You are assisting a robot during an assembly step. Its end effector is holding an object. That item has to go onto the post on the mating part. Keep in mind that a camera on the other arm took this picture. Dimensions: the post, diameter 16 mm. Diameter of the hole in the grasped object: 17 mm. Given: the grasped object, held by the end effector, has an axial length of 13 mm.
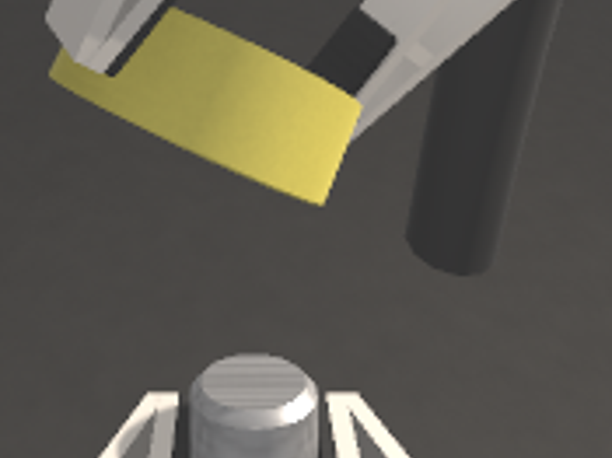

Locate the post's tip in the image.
(253, 380)
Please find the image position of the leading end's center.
(183, 139)
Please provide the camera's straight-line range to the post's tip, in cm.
12.2 cm
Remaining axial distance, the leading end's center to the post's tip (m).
0.030 m
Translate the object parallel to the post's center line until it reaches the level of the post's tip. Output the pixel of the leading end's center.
(183, 375)
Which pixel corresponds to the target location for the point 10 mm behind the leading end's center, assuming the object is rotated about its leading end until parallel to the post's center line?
(184, 61)
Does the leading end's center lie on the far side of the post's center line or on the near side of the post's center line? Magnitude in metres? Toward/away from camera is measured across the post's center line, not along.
Far side, 0.001 m
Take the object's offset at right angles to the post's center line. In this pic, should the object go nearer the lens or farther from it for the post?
Nearer
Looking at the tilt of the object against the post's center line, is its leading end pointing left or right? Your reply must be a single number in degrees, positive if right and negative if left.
-25
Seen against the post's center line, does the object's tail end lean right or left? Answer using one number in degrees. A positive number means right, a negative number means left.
25
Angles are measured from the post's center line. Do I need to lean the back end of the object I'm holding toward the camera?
Yes.
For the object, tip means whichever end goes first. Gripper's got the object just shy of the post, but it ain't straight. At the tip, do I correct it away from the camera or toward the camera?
Away
